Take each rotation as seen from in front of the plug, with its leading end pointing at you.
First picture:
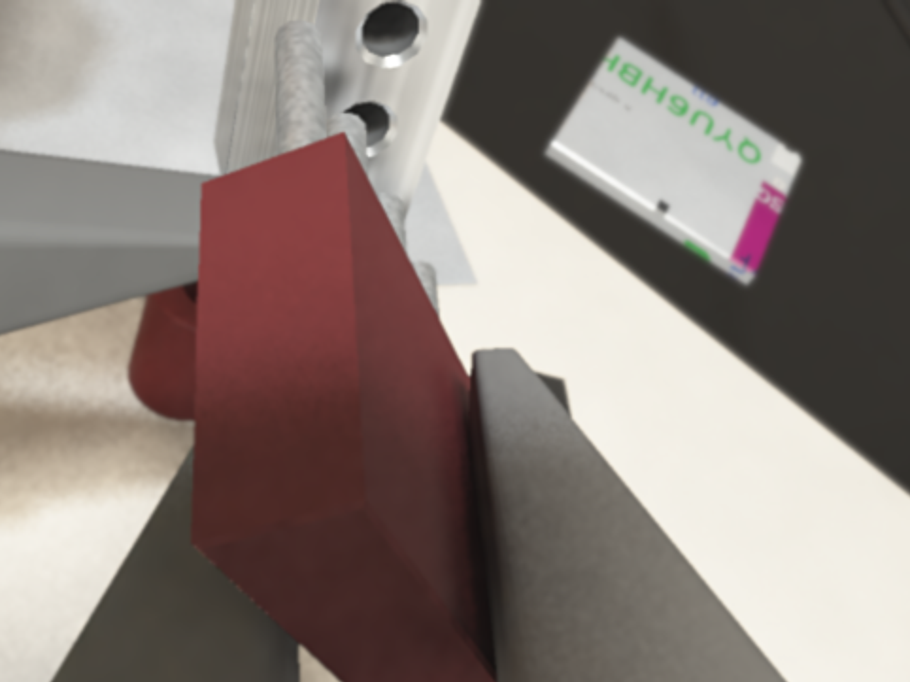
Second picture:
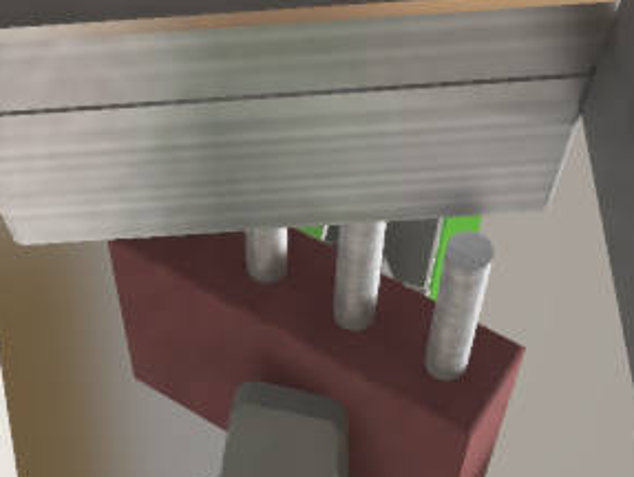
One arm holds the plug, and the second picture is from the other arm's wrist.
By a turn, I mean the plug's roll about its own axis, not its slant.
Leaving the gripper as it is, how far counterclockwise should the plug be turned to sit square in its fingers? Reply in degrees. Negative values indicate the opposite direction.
19

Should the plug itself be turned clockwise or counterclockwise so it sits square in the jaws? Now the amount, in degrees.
counterclockwise, 19 degrees

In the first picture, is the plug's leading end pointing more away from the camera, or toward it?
away
